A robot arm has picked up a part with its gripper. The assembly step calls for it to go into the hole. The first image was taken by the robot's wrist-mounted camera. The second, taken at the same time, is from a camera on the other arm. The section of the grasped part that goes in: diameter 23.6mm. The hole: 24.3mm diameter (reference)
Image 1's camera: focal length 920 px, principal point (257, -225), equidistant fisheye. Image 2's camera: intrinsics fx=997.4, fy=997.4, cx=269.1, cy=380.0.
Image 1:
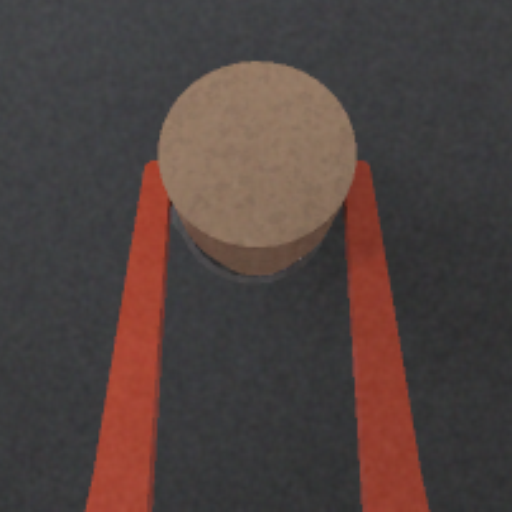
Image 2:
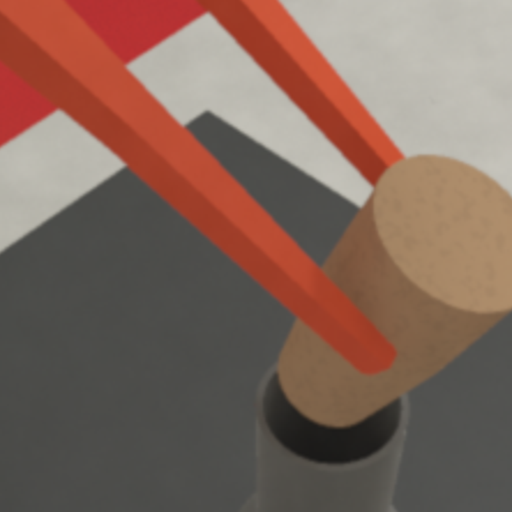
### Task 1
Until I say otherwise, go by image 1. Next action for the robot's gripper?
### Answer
Tilt the part's rear end 3° right and 21° down in the image, pivoting on its leading end. Move the part 1.1 mm up in the image. Then slide it straight in.
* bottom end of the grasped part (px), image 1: (257, 224)
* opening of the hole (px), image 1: (254, 211)
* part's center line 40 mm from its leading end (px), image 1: (257, 158)
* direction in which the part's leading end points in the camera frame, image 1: [0.00, 0.65, 0.76]
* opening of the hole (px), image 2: (332, 404)
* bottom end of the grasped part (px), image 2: (328, 377)
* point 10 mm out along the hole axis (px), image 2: (335, 370)
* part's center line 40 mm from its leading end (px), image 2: (446, 244)
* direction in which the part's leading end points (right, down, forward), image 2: [-0.35, 0.45, 0.82]
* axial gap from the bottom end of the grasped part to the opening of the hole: 7.7 mm
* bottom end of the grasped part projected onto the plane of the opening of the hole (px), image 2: (326, 402)
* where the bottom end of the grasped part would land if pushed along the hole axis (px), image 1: (255, 217)
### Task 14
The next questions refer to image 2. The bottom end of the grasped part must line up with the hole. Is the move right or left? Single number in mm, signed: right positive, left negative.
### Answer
1.0
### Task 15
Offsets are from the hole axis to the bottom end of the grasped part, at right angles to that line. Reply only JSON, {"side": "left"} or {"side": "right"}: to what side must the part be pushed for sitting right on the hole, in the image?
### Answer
{"side": "right"}
